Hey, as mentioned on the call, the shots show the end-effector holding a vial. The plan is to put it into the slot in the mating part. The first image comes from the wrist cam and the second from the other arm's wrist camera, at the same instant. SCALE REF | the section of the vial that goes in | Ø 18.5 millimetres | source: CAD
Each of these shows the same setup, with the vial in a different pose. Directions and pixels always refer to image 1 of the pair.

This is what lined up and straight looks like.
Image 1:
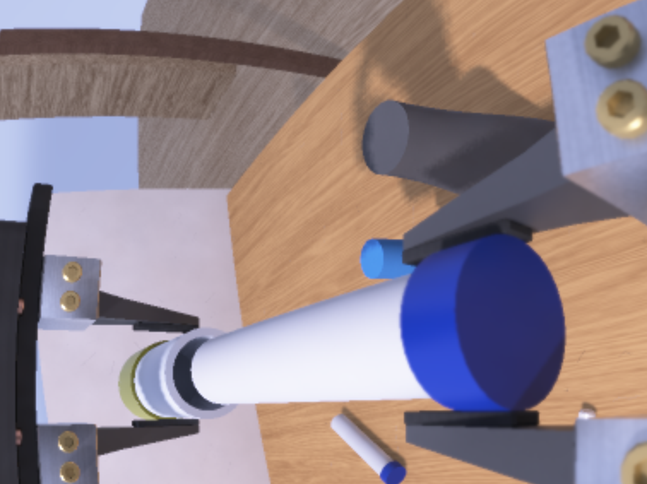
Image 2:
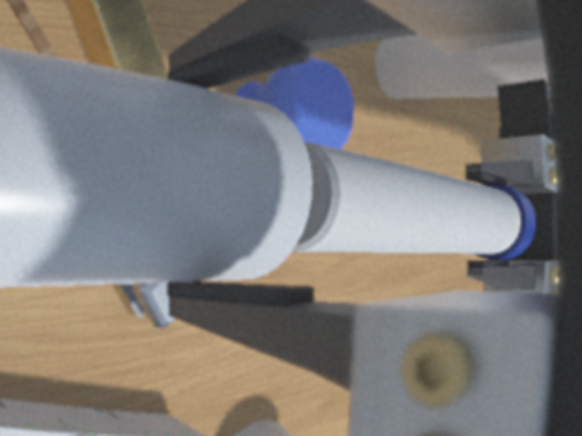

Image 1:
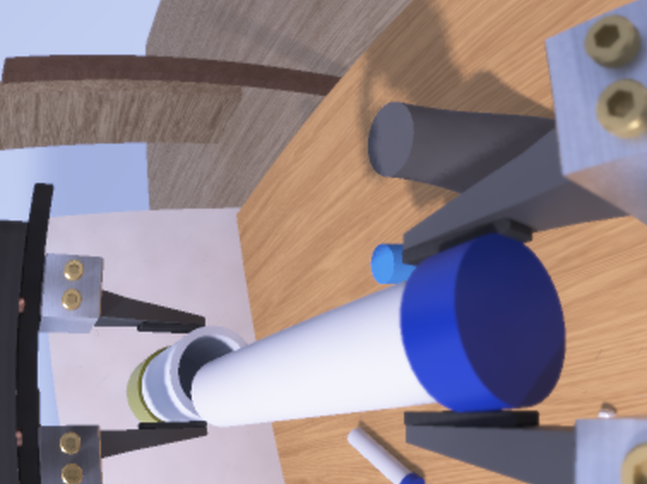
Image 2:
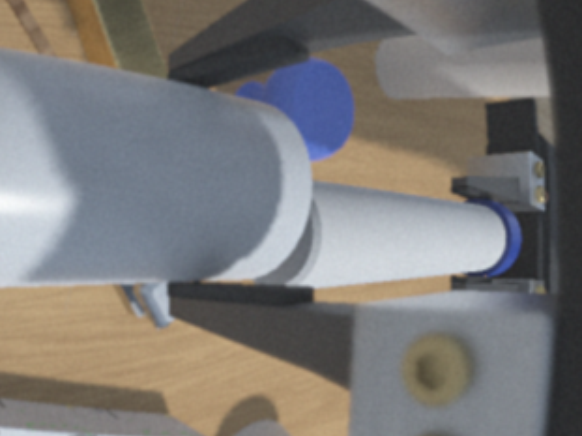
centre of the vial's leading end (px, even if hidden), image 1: (221, 393)
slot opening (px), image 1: (214, 372)
